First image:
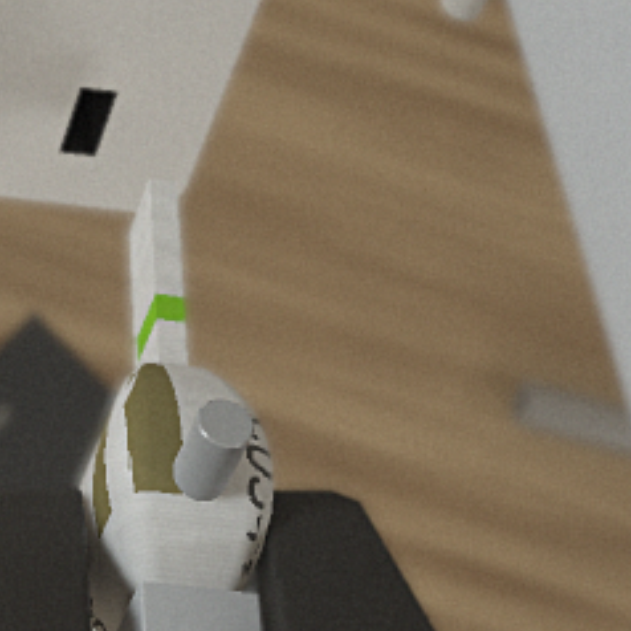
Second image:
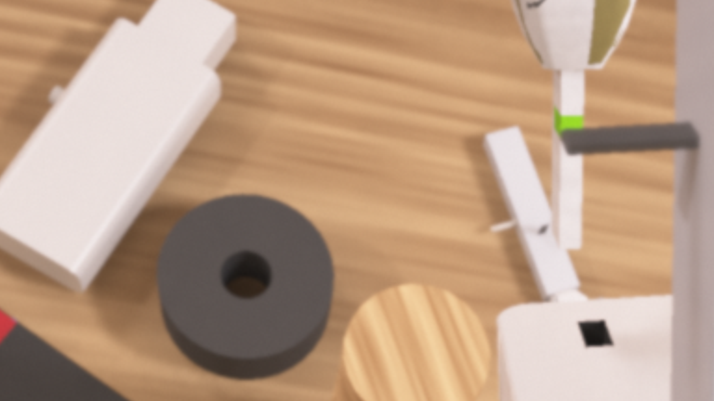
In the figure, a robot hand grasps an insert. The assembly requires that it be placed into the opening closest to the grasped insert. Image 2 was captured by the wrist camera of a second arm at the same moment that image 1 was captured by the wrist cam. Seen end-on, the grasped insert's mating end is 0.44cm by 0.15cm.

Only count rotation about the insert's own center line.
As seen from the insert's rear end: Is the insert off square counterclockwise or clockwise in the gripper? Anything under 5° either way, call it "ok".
Clockwise
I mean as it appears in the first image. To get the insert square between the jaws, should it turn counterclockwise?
Yes
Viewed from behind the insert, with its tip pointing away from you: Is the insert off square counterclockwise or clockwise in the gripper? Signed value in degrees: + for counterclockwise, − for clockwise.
-12
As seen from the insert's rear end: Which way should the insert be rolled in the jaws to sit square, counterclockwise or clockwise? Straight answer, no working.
Counterclockwise
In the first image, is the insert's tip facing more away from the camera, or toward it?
Away
